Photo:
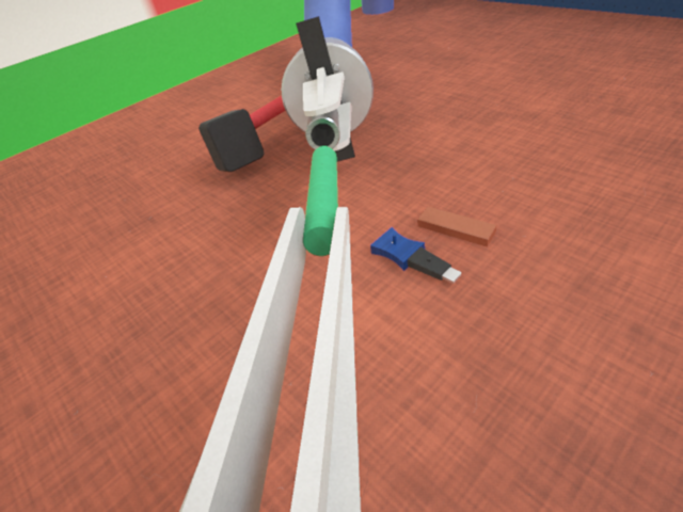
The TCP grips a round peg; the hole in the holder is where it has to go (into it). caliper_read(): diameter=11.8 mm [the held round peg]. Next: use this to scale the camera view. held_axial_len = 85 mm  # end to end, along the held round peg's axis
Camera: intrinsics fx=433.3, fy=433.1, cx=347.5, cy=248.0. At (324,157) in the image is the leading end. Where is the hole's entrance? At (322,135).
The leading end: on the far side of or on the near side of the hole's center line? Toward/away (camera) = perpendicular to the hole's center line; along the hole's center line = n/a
Far side

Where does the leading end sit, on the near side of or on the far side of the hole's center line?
Far side

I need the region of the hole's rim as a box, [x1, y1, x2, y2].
[310, 123, 334, 147]

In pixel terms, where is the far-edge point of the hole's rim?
(322,147)

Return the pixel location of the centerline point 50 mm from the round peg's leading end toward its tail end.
(322,198)

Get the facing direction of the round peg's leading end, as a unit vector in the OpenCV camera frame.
[-0.03, -0.50, 0.87]

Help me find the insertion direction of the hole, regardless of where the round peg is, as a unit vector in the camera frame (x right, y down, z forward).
[-0.04, -0.49, 0.87]

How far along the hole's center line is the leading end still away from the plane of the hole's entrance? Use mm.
Hard to tell from nearly end-on: probably 9 to 34 mm. A look from the side would help.

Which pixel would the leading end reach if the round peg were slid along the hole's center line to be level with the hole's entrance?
(325,142)
